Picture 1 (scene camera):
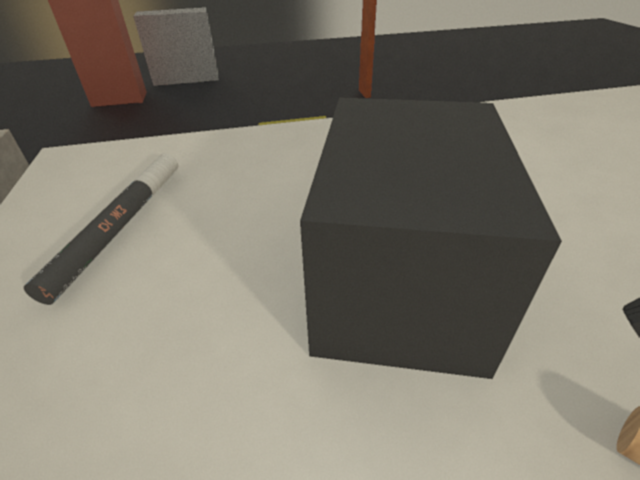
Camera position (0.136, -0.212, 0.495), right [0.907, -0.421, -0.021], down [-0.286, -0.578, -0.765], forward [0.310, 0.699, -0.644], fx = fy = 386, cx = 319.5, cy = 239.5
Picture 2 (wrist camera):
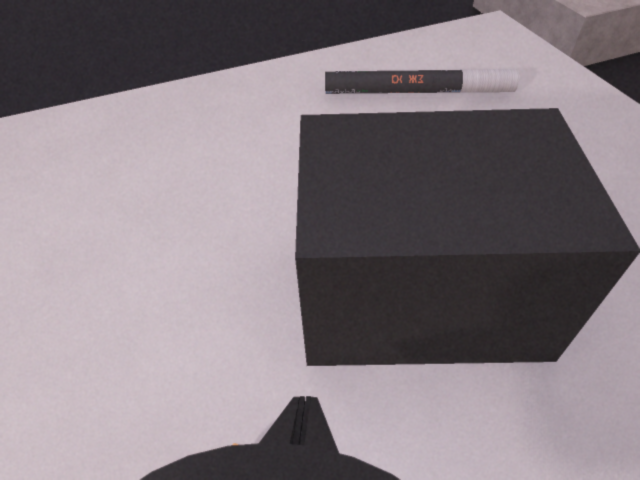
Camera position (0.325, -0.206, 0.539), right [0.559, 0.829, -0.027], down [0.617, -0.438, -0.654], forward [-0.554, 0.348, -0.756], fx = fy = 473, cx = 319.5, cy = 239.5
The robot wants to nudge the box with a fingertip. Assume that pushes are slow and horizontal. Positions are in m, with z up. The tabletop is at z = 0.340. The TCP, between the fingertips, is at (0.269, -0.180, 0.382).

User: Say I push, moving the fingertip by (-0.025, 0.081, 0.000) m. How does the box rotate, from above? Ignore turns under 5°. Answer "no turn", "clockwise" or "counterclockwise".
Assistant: no turn

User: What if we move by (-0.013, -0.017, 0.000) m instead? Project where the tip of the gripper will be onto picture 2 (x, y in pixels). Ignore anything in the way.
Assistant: (242, 405)

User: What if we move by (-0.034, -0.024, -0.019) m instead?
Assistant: (209, 392)

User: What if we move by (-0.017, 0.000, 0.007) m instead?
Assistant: (278, 362)
